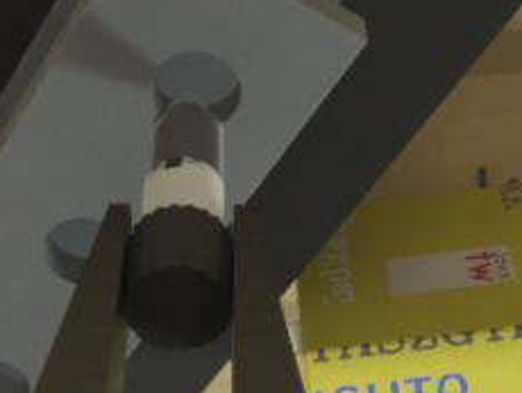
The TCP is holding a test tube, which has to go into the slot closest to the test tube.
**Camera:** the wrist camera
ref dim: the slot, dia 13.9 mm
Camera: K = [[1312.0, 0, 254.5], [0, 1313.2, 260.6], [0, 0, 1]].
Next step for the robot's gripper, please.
It's lined up and straight, so push it straight in.

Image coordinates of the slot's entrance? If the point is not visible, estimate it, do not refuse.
(195, 91)

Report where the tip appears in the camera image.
(188, 100)

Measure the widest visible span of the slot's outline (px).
92

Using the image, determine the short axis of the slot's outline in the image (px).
79

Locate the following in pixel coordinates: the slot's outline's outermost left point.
(149, 89)

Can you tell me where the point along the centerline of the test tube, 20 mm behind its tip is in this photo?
(184, 174)

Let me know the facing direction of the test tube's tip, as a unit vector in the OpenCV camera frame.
[-0.01, -0.61, 0.79]

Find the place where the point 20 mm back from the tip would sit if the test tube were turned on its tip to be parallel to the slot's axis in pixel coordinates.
(184, 174)

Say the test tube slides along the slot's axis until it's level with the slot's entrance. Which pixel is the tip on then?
(188, 95)
